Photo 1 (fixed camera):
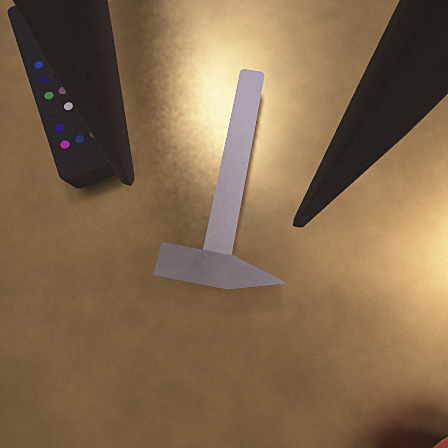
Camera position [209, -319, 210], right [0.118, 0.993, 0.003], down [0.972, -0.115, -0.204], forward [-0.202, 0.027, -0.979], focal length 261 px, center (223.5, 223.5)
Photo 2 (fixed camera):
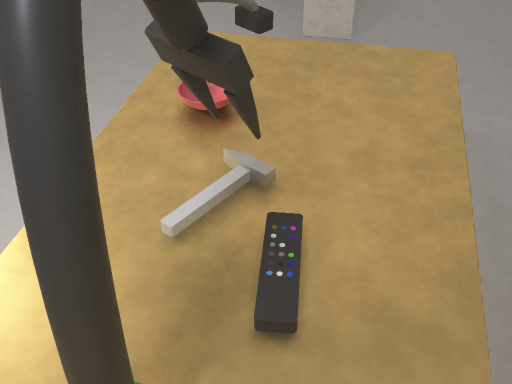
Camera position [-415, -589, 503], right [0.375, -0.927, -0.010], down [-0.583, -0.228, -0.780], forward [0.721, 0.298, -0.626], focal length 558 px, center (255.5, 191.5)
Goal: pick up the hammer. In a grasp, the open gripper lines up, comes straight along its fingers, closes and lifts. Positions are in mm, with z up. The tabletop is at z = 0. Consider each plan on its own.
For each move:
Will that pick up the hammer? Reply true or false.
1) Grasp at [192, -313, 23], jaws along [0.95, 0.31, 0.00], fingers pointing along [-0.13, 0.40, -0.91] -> false
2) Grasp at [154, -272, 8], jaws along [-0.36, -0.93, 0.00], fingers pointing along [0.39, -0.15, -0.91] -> false
